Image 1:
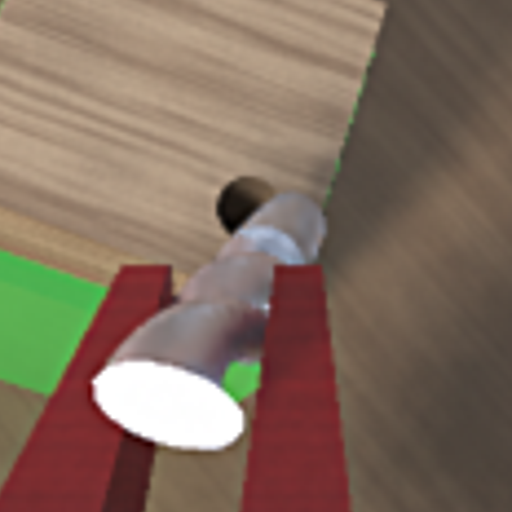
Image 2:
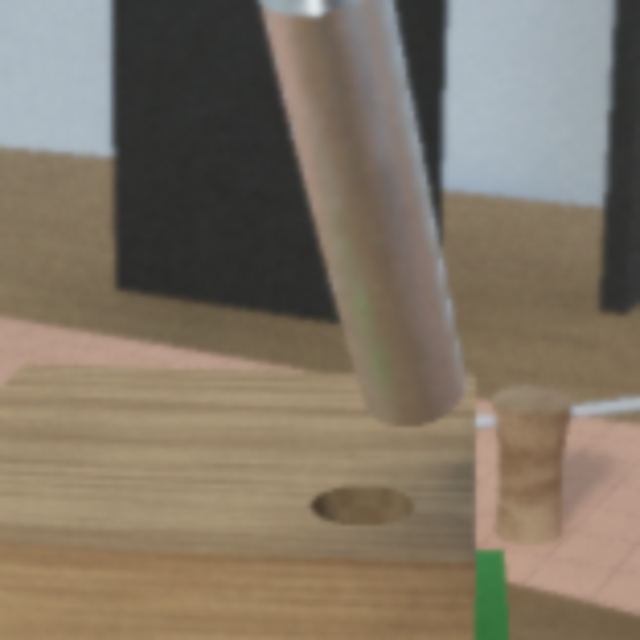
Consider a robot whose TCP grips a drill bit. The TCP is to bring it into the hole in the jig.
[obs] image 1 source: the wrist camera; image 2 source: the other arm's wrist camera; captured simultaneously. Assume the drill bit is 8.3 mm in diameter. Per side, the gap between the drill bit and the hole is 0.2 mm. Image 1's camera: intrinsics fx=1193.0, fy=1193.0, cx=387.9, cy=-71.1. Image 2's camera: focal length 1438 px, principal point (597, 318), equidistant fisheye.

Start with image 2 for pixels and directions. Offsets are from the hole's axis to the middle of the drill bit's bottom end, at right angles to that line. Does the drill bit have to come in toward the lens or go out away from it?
out

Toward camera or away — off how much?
4.0 mm toward the camera.

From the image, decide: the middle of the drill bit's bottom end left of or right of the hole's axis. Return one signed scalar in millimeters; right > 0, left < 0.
+4.4

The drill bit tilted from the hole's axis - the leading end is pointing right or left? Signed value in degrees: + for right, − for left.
+11

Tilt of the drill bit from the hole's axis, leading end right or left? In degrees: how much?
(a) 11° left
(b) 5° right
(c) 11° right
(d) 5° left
c

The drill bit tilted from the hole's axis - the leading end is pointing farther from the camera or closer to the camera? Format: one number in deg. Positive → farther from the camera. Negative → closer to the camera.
+25

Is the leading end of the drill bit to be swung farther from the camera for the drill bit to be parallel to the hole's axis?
no

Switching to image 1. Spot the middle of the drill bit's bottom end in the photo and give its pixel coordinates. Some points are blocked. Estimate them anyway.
(291, 226)

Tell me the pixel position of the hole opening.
(249, 208)

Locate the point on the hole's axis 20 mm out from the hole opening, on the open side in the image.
(282, 163)

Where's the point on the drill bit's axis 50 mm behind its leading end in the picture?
(242, 297)

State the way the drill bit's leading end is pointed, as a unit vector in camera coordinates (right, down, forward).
[0.00, 0.13, 0.99]

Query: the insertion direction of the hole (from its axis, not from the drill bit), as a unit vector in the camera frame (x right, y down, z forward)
[-0.29, 0.46, 0.84]

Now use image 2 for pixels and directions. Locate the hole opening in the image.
(362, 505)

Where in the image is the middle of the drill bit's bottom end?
(416, 397)

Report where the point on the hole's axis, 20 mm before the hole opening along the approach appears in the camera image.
(362, 272)

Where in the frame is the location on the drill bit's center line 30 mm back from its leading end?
(341, 70)

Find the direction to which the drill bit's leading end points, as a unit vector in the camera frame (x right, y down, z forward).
[0.09, 0.75, 0.66]

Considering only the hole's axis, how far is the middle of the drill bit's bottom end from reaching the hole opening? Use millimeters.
10.9 mm

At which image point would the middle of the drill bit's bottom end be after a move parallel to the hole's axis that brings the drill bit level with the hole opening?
(415, 524)

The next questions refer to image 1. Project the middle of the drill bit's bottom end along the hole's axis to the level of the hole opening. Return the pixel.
(272, 247)

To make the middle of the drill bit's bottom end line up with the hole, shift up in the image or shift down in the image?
up

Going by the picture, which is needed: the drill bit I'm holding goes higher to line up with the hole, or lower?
higher

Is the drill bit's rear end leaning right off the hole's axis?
no

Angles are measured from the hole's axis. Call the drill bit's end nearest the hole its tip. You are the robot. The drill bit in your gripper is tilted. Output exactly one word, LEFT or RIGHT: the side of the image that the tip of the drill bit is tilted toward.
RIGHT
